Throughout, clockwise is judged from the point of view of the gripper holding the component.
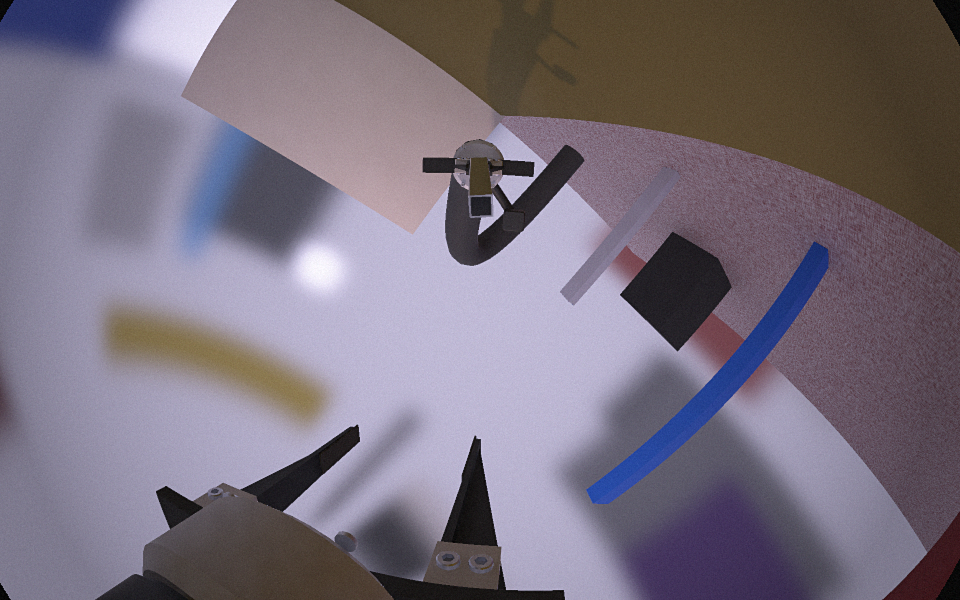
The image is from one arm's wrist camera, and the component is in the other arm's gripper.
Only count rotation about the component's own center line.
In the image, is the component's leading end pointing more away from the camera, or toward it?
Toward
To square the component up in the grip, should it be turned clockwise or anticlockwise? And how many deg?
Anticlockwise, 5.0°
